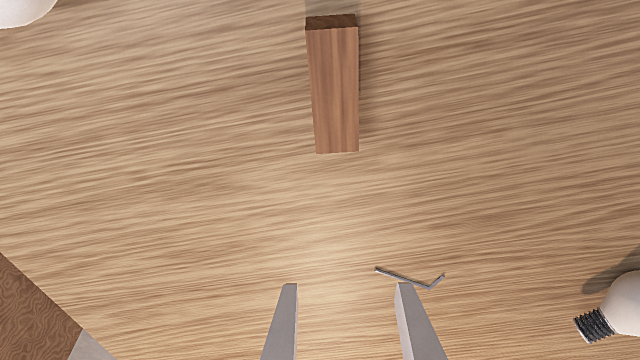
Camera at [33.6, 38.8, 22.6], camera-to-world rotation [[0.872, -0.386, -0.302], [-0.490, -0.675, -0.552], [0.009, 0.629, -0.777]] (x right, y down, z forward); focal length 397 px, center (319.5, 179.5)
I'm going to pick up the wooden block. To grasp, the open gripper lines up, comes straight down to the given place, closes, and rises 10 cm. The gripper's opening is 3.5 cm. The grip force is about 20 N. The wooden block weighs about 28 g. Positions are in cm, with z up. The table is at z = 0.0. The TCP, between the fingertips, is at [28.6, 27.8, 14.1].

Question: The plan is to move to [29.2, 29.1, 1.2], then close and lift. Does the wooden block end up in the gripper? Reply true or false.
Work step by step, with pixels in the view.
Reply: Open fingertips: [303, 90] and [363, 89]
Their height above the table: 1.2 cm
Way in: clear.
The fingers overlap it by 1.1 cm from their tips.
Width at the pads: 2.7 cm
Once gripped, the pads press on it head-on.
Weight: about 28 g
Center of mass: [334, 88], 0.1 cm horizontally from the middle of where it's gripped
The pads can hold that.
Answer: true

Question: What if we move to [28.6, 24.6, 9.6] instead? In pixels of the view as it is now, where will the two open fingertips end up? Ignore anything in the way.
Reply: [335, 248] and [406, 247]

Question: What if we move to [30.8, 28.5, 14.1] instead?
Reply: [344, 261] and [449, 260]

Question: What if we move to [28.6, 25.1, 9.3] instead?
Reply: [330, 237] and [401, 236]

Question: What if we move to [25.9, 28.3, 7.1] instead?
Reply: [252, 185] and [321, 185]

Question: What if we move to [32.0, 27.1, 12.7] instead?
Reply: [387, 241] and [482, 240]
